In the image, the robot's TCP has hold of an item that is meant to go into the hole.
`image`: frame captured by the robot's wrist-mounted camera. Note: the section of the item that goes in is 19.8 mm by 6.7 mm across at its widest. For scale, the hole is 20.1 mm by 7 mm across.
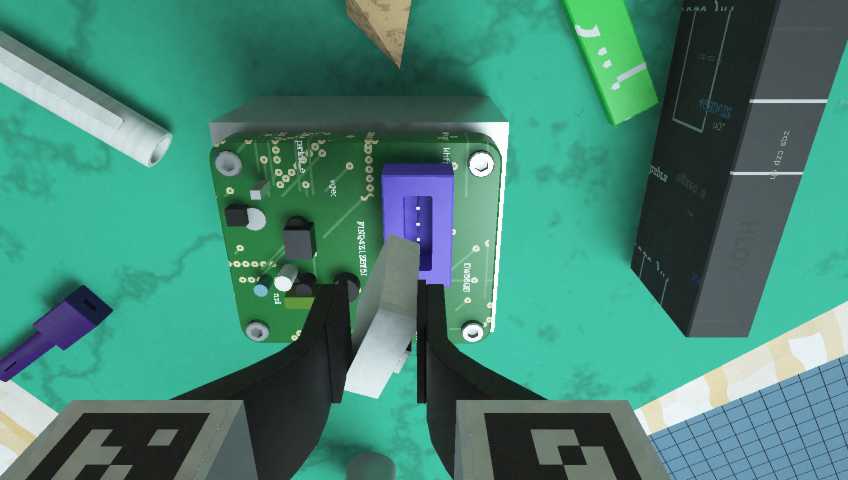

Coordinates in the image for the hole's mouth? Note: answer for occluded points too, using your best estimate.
(418, 234)

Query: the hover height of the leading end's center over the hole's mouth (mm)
20.6

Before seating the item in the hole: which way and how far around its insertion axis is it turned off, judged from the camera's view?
clockwise 22°

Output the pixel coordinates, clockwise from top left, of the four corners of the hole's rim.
(402, 195), (432, 195), (432, 271), (404, 270)

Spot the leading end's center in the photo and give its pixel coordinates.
(387, 274)

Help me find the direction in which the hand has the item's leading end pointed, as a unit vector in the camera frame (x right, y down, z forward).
[0.01, -0.58, 0.82]

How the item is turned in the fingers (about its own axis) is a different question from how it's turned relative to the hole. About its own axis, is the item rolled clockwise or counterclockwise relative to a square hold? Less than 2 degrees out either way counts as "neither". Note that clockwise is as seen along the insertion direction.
clockwise

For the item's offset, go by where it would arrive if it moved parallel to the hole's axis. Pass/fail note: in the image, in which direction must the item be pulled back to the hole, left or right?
Right

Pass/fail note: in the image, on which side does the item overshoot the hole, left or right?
Left

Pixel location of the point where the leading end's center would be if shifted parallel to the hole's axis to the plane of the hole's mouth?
(393, 233)

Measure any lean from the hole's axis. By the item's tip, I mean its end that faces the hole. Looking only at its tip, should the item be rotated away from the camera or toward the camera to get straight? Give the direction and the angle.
Away from the camera, 10°

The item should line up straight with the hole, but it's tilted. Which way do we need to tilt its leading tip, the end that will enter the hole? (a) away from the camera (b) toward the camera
a
